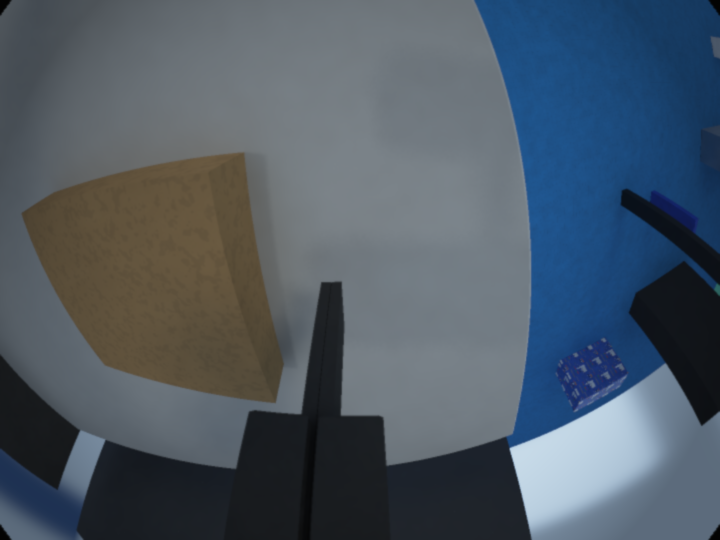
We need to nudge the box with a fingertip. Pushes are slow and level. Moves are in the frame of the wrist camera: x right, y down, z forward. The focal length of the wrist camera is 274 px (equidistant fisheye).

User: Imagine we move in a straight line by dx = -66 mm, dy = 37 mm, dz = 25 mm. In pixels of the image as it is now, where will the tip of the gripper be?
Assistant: [220, 362]

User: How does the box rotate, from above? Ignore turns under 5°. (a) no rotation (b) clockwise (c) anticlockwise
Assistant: b
